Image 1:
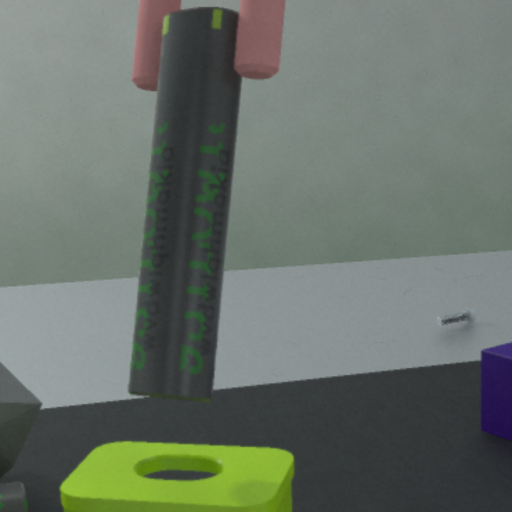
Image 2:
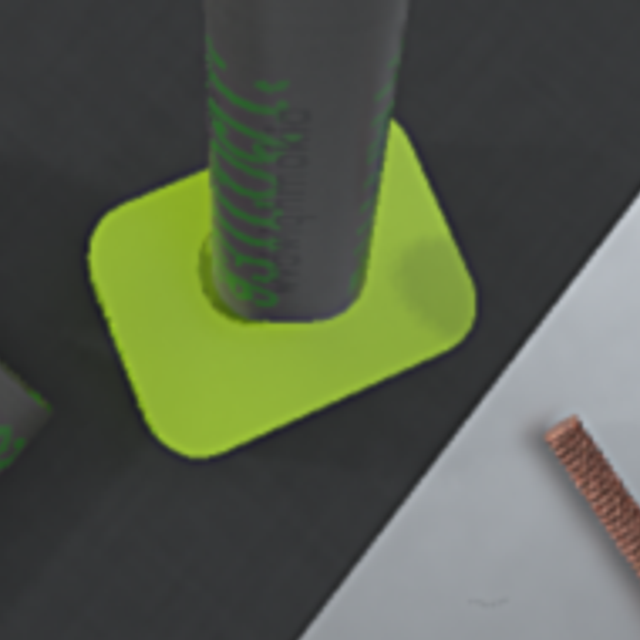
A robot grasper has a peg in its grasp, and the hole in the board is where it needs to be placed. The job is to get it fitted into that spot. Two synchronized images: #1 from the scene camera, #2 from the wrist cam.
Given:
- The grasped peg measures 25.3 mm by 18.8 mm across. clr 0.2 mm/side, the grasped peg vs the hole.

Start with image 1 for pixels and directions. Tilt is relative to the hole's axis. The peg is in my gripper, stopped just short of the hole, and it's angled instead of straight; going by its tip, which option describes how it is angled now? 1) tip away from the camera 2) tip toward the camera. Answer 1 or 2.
2

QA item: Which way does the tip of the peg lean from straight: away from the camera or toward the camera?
The tip leans 19° toward the camera.

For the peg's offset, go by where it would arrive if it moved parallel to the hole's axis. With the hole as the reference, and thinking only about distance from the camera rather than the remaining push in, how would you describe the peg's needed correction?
Further from the camera

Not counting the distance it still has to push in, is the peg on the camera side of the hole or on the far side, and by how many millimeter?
On the camera side, 2.6 mm.

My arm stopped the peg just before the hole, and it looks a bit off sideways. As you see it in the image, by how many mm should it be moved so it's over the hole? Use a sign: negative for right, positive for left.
-1.6 mm

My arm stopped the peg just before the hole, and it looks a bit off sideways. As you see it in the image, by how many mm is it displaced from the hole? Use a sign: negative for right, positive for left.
+1.6 mm

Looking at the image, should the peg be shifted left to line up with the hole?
No

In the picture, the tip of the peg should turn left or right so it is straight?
right

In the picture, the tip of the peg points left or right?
left
